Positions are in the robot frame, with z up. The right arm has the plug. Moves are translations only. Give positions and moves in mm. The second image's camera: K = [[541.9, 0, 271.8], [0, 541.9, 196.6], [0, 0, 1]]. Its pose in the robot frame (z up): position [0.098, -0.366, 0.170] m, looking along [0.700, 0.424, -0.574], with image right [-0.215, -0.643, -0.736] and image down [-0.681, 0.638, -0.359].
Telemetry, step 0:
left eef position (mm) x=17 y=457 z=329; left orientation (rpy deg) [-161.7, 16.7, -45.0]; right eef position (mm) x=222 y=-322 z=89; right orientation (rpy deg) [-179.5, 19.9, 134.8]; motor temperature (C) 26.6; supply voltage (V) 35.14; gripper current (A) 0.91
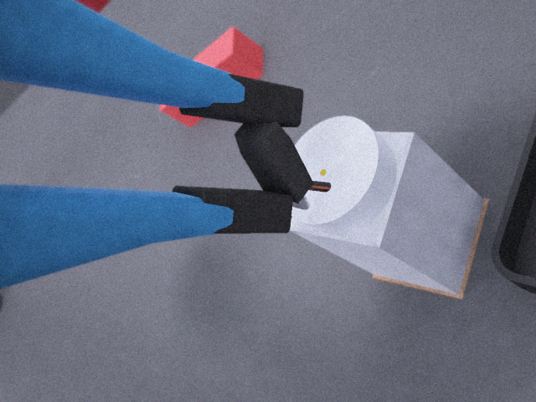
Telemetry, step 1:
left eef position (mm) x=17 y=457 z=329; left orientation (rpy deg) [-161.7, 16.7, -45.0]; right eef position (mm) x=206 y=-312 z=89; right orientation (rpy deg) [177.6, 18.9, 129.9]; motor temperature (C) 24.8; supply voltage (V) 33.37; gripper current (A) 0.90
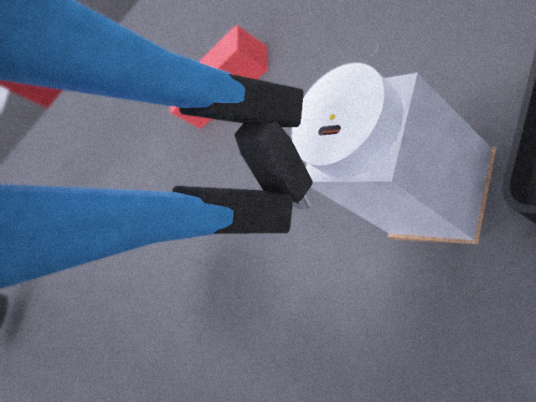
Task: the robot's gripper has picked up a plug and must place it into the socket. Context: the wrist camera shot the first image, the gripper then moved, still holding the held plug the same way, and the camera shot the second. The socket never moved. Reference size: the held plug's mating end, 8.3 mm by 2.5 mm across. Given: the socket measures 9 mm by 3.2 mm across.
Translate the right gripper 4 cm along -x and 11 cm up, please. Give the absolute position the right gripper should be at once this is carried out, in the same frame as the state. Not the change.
x=166 y=-312 z=199
